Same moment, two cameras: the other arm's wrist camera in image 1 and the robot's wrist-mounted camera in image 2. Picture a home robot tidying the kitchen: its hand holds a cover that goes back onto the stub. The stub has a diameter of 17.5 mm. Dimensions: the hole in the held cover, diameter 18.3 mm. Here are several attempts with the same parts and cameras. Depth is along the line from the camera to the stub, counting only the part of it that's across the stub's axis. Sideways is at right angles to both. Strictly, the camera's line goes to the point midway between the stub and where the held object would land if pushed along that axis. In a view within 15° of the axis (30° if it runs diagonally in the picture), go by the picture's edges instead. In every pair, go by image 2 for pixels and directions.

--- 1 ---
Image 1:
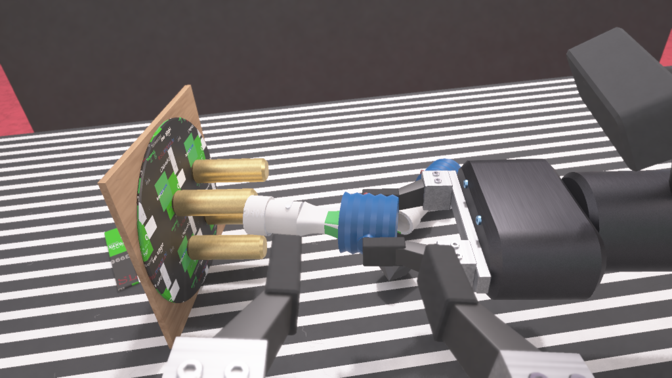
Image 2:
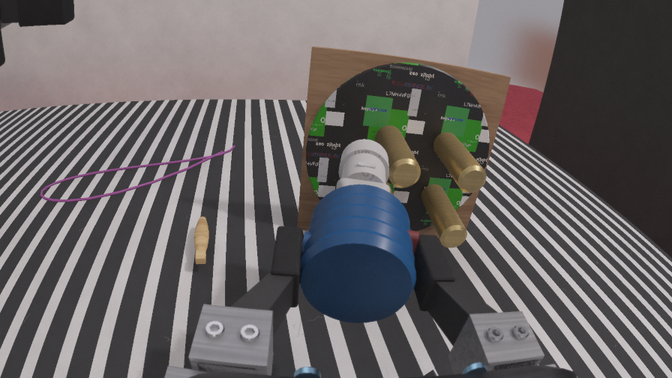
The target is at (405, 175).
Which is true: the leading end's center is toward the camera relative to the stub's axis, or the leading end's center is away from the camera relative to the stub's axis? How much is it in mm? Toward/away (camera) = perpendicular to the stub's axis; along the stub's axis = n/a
toward, 16.9 mm
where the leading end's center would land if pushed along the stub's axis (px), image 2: (364, 159)
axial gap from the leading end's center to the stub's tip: 2.2 mm

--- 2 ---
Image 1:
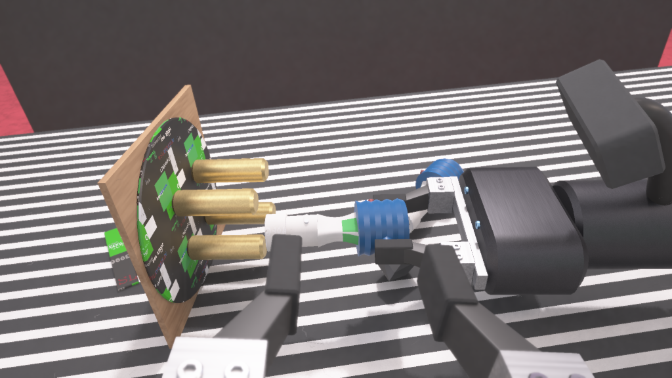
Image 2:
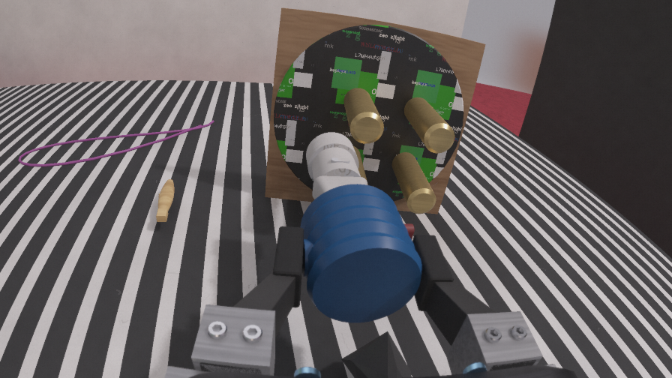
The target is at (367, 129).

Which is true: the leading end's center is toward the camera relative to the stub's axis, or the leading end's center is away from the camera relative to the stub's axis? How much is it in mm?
away, 5.5 mm
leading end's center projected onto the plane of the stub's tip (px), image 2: (329, 147)
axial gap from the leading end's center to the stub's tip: 8.9 mm

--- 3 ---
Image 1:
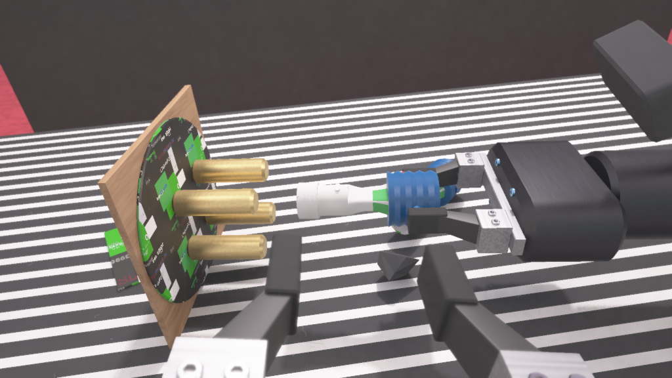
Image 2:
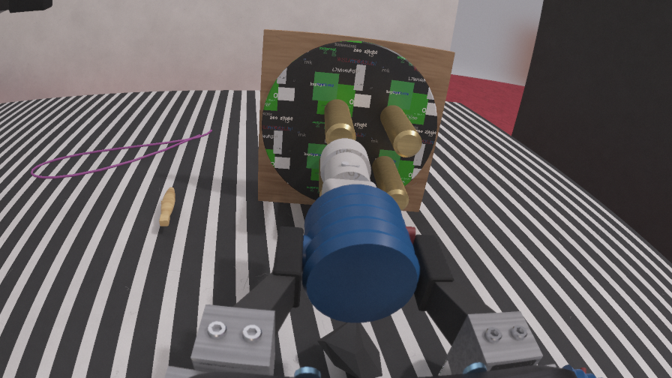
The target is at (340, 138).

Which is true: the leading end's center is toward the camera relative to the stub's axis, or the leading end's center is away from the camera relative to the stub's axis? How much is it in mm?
0.0 mm
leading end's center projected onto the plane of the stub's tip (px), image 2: (340, 138)
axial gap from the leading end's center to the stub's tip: 28.9 mm

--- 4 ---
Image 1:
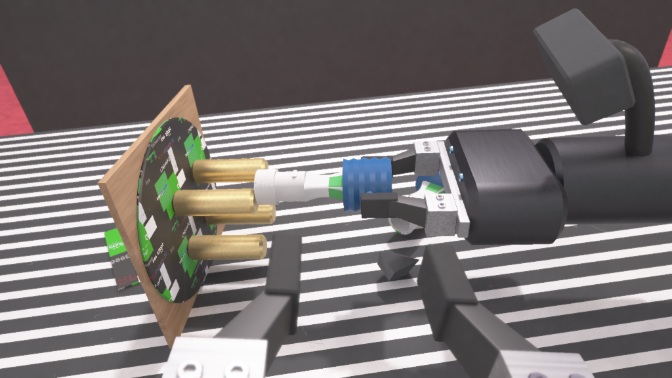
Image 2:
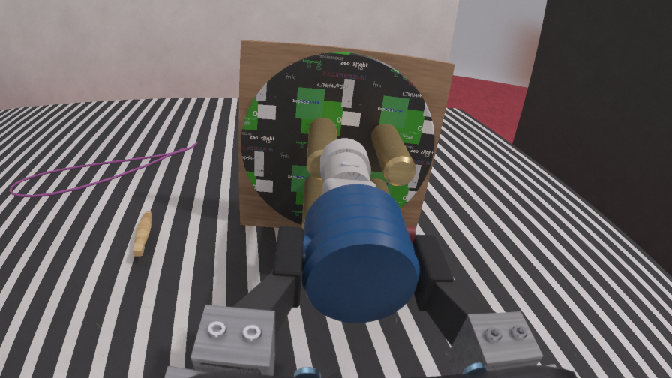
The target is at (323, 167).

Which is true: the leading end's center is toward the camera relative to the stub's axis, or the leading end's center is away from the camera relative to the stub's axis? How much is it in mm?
toward, 3.0 mm
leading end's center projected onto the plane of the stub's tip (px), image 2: (344, 159)
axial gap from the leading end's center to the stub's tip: 0.5 mm
